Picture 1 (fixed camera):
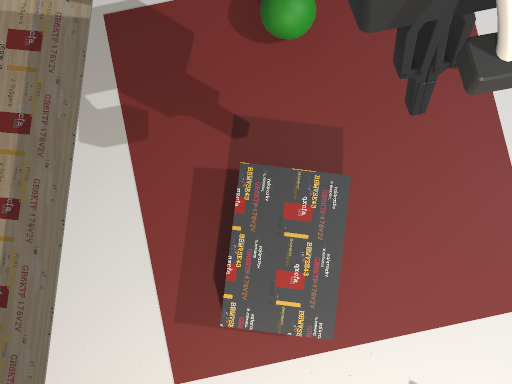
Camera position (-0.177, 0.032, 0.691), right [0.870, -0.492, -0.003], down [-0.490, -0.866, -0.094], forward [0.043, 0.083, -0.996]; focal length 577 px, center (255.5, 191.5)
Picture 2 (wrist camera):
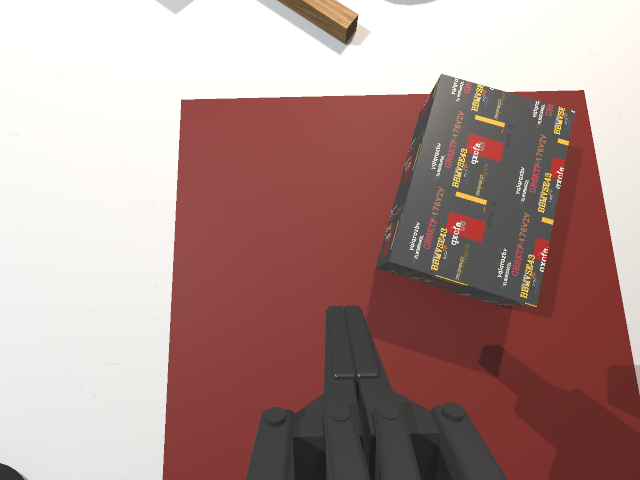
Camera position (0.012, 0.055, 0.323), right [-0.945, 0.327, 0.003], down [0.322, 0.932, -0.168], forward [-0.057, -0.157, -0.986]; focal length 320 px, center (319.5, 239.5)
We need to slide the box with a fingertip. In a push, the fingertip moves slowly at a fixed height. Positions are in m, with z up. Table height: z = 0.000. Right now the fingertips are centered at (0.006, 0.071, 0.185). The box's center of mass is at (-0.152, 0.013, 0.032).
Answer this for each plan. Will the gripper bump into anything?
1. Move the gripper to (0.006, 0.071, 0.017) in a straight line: No.
